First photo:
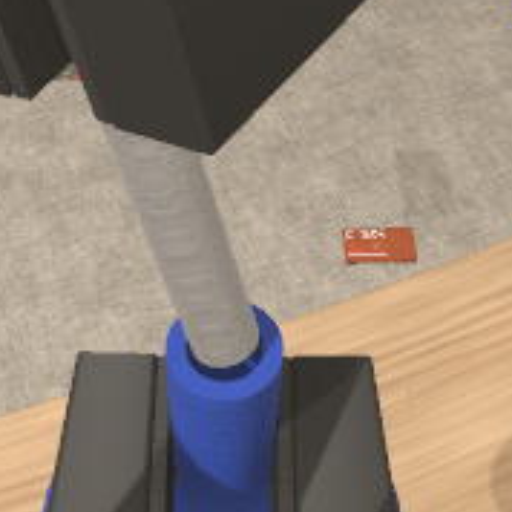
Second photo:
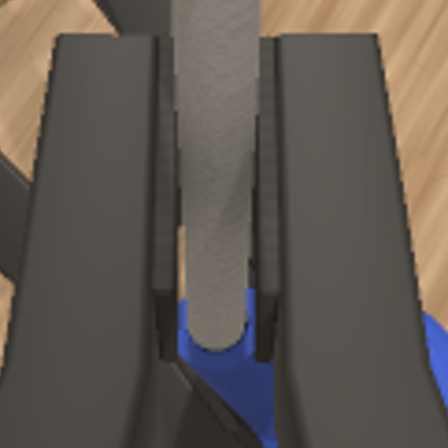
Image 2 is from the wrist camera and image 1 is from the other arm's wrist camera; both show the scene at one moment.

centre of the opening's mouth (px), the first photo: (224, 347)
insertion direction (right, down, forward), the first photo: [0.00, 0.68, 0.73]
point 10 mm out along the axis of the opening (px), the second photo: (190, 291)
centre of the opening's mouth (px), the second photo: (217, 324)
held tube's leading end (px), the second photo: (216, 323)
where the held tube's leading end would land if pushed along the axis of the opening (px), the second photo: (218, 326)
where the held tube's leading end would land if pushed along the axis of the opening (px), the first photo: (225, 345)
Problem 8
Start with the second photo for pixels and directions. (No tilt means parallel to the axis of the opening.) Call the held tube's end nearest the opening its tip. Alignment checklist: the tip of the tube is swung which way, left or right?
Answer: left
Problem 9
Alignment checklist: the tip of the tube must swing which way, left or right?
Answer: right
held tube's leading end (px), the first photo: (225, 339)
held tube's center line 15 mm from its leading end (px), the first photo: (182, 224)
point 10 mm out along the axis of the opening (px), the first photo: (225, 288)
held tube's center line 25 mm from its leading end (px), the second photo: (216, 229)
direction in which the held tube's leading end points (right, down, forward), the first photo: [0.24, 0.77, 0.60]
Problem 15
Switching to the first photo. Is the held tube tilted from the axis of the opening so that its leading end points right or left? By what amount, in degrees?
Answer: 13.7 degrees right
